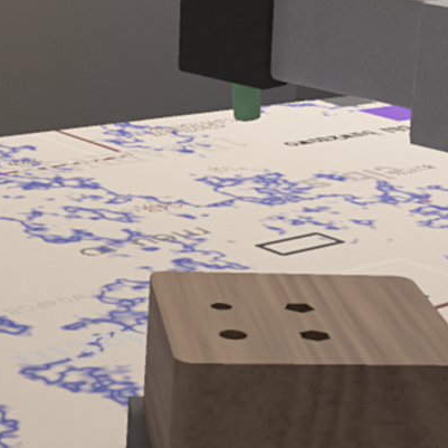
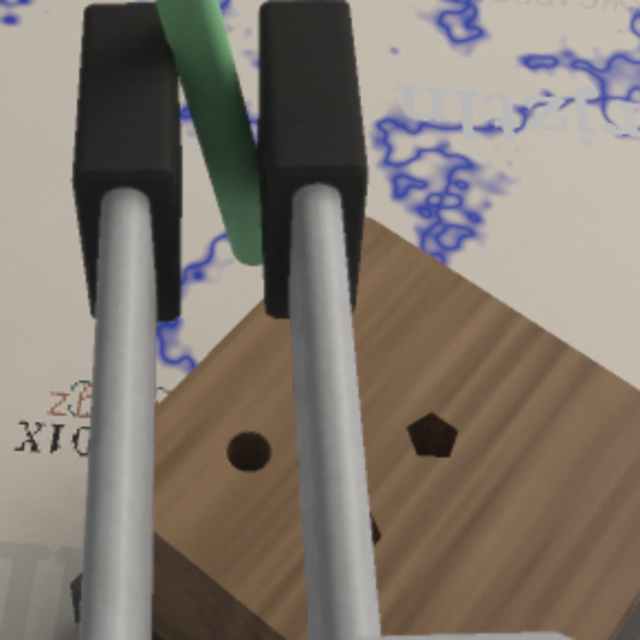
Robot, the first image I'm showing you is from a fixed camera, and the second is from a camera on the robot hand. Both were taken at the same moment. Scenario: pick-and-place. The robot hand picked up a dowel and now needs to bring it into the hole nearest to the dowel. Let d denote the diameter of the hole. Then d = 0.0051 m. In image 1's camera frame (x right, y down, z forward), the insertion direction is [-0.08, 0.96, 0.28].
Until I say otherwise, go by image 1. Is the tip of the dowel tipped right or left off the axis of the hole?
right
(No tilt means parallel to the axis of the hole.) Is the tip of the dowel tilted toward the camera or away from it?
away
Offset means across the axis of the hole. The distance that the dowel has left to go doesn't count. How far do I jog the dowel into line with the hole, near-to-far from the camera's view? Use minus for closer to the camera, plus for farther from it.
+0.9 mm
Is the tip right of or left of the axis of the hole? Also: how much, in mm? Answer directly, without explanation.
left, 0.2 mm
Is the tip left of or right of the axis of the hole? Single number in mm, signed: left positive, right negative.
0.2
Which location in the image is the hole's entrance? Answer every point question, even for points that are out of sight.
[233, 334]
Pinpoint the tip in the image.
[247, 116]
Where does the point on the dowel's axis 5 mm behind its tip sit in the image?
[245, 89]
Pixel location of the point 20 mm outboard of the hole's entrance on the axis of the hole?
[240, 231]
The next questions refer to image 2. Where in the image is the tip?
[256, 245]
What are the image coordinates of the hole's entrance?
[248, 451]
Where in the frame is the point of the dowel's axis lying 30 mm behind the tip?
[195, 30]
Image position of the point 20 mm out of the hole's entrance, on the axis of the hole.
[255, 360]
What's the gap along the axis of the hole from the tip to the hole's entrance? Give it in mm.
41.4 mm
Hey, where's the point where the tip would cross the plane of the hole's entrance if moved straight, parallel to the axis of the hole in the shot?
[241, 454]
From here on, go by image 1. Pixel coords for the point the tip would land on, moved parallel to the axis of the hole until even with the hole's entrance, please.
[231, 336]
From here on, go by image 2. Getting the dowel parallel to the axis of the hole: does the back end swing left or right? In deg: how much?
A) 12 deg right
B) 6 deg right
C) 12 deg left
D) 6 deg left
A
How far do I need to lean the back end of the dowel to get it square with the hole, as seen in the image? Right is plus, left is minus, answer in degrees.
12°
